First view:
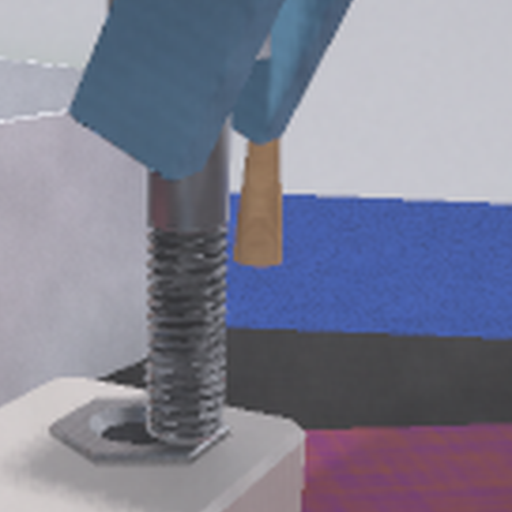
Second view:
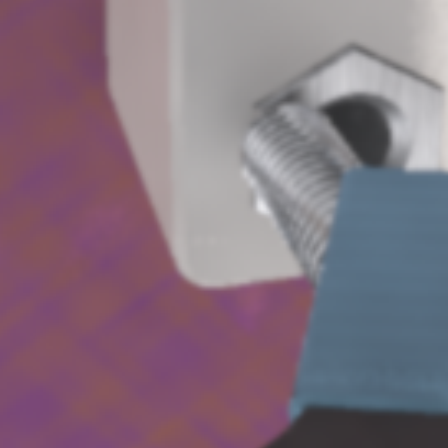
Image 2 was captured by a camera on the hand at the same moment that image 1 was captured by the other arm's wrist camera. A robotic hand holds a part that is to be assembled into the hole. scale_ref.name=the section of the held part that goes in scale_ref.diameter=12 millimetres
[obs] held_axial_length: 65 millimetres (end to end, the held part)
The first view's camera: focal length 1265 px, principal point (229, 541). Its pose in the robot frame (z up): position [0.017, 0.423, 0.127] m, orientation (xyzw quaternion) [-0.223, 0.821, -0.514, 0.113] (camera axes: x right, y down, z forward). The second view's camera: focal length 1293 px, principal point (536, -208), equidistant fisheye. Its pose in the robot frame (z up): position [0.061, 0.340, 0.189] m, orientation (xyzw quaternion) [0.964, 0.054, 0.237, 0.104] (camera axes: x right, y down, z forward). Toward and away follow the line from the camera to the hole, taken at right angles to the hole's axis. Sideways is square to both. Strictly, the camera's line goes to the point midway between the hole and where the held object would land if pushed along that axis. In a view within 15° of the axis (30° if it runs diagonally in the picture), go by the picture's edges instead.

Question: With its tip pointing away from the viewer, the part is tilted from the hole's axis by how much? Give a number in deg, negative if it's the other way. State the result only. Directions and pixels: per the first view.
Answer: 0.3
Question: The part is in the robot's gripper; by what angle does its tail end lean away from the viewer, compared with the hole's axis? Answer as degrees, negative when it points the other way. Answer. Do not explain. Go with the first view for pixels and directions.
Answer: -0.3
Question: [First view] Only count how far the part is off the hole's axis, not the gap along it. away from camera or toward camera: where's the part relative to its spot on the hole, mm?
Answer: toward camera, 6.9 mm
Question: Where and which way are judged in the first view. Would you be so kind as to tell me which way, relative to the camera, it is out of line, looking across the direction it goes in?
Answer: Toward the camera
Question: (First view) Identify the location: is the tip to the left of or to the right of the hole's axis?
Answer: right
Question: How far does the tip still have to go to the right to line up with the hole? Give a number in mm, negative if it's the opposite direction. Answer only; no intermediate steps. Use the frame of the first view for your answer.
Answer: -6.8
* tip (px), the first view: (184, 430)
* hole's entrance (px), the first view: (140, 424)
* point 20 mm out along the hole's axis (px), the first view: (141, 300)
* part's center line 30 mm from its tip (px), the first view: (187, 232)
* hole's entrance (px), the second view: (351, 151)
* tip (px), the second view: (285, 145)
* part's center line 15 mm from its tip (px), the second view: (325, 206)
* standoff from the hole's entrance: 2.0 mm
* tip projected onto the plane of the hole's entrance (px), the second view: (280, 138)
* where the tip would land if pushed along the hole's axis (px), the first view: (184, 442)
